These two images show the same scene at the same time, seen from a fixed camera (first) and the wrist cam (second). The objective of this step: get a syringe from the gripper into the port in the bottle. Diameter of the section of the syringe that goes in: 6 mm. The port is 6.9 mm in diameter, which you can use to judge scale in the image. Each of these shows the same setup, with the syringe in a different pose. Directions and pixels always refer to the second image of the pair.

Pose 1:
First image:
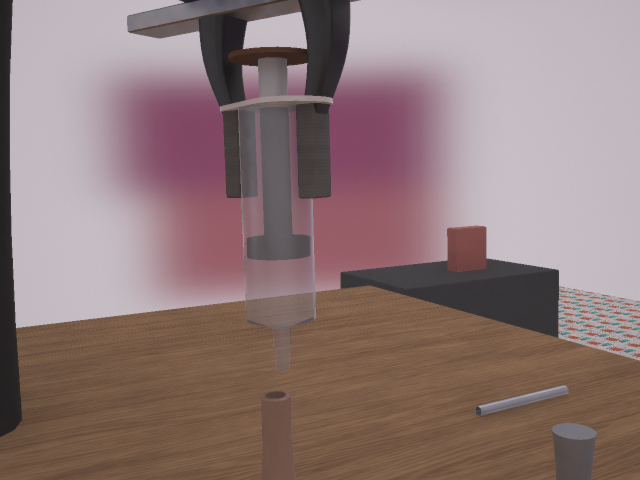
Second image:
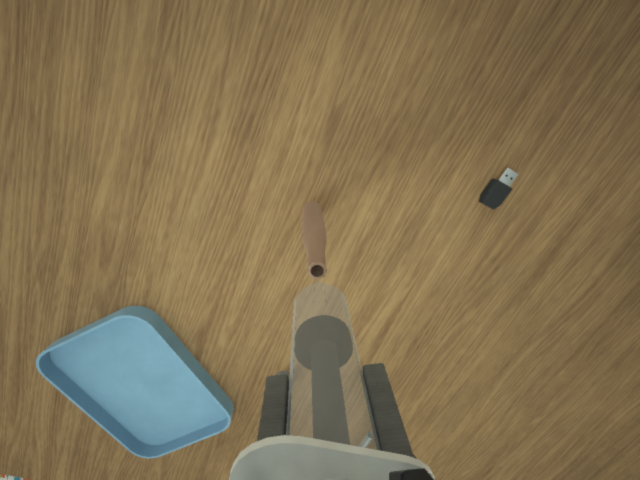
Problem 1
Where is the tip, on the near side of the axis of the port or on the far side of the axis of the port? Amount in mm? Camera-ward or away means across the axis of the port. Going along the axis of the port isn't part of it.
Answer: Far side, 4.1 mm

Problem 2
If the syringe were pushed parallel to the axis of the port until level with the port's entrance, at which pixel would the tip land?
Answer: [317, 278]

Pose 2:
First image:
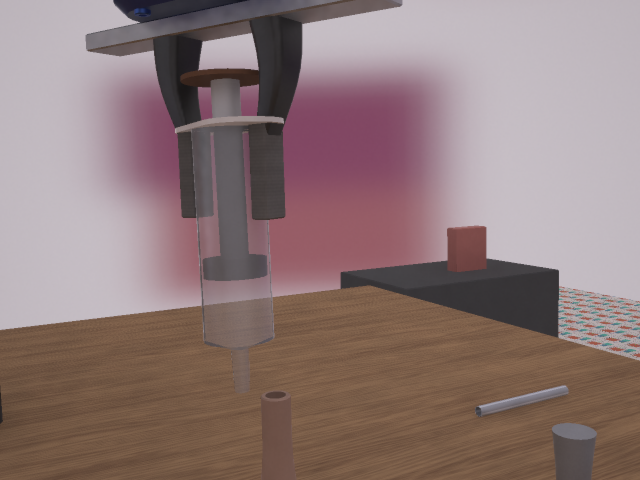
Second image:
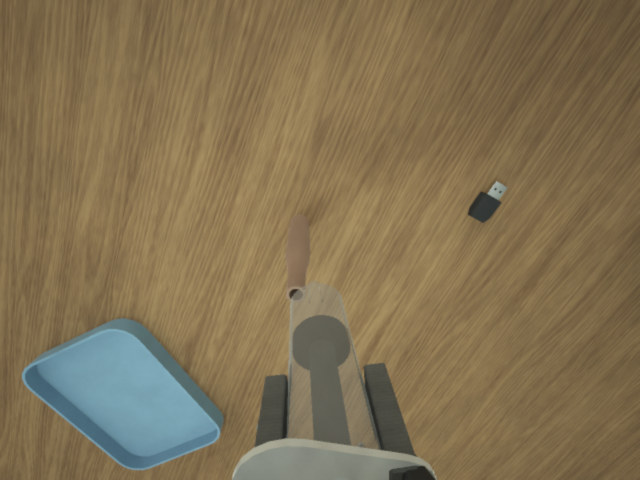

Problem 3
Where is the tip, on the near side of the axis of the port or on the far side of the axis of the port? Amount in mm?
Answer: Near side, 6.4 mm

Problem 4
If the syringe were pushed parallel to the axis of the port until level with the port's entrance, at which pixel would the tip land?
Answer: [314, 283]
